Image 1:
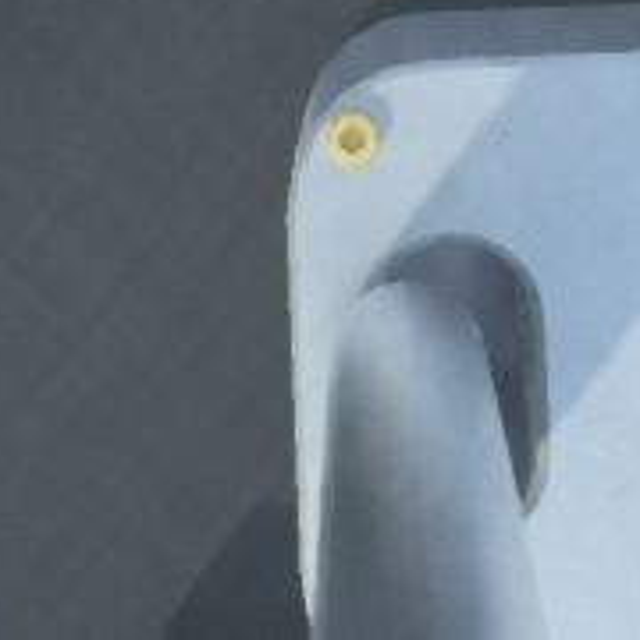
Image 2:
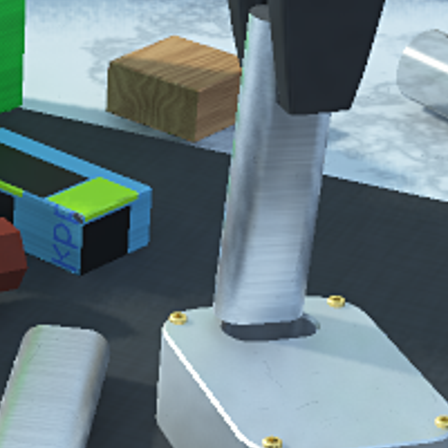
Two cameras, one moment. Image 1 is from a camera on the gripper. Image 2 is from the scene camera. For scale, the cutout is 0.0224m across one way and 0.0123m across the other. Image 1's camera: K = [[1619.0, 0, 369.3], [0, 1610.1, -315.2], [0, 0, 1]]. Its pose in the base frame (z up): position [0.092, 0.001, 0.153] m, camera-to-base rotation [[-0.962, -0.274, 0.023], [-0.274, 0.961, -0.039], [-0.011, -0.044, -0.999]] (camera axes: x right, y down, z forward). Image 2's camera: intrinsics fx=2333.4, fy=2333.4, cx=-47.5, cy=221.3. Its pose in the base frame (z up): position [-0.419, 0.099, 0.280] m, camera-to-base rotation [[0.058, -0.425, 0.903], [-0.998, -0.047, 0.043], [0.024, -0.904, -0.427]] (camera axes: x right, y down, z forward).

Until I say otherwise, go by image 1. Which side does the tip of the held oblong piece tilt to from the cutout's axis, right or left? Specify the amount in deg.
1 degree left
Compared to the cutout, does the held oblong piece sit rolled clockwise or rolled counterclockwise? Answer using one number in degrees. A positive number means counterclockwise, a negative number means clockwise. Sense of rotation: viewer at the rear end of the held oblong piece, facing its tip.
0
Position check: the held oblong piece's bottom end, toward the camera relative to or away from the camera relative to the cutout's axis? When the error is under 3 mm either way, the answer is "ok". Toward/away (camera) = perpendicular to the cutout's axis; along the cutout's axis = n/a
ok
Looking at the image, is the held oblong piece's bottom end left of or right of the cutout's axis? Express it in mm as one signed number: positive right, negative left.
-3.8
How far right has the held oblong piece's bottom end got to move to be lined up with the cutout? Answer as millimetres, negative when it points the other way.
3.8
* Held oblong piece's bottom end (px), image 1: (410, 429)
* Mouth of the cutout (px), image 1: (457, 389)
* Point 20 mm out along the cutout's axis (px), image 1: (470, 509)
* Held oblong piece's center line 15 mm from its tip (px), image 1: (416, 514)
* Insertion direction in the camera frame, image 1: [0.01, 0.04, 1.00]
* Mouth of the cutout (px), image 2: (270, 325)
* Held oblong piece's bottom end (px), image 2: (257, 311)
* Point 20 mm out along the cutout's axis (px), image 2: (277, 249)
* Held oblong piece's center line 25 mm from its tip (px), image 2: (270, 216)
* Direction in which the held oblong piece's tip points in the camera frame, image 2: [-0.06, 0.90, 0.43]
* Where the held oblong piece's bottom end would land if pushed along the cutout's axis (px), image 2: (257, 319)
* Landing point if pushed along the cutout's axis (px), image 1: (410, 417)
